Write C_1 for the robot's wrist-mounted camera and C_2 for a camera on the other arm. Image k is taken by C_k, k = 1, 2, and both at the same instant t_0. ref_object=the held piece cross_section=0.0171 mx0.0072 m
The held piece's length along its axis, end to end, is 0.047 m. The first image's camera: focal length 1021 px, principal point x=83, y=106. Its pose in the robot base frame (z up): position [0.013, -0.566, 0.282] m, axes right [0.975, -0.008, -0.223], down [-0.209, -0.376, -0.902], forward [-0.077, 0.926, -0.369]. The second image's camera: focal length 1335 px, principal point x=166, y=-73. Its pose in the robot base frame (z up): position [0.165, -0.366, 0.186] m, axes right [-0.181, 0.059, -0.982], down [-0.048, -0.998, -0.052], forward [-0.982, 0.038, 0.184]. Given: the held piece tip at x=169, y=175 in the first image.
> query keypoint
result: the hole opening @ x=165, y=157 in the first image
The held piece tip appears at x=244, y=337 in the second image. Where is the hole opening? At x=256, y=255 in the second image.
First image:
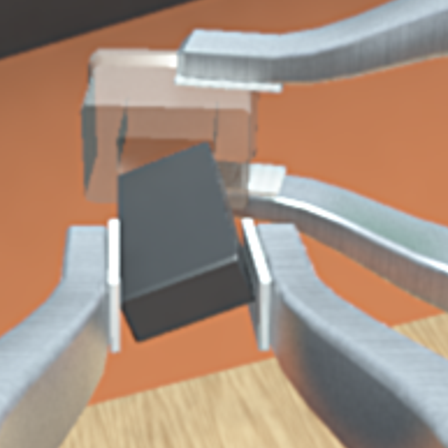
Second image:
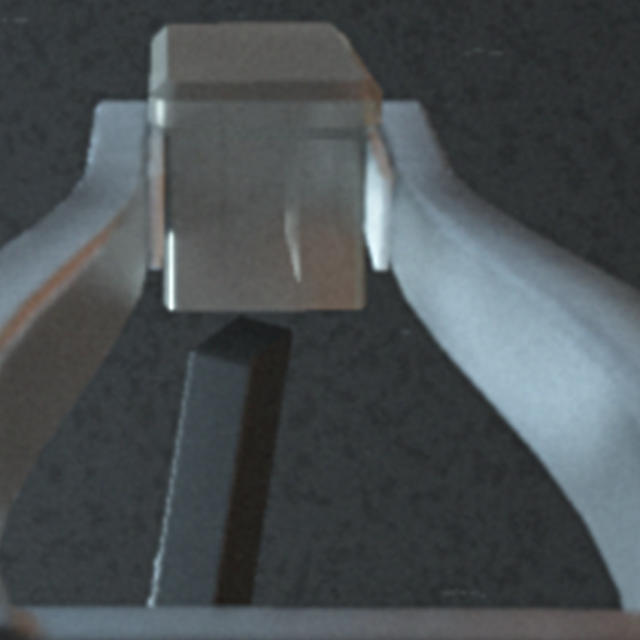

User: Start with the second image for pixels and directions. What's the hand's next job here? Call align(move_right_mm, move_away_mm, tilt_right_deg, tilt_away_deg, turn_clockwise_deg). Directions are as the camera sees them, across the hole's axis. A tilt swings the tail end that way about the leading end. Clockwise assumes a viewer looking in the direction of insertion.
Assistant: align(1.4, 1.5, 9, 8, 22)
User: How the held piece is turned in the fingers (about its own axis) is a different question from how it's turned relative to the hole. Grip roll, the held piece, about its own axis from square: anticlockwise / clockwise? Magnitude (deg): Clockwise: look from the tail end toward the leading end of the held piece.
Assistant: Anticlockwise, 22°
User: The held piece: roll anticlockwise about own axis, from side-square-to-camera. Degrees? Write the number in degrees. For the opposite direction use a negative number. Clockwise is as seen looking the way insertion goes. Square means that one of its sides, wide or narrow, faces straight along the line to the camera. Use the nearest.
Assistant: 15
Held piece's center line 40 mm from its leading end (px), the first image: x=183, y=278
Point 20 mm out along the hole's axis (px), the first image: x=155, y=215
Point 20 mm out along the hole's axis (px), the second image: x=256, y=422
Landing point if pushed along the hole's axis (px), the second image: x=244, y=260
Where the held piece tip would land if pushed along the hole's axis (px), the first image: x=172, y=150
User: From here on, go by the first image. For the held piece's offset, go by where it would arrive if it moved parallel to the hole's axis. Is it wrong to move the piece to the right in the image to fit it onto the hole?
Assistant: Yes
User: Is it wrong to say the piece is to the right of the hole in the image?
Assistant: No
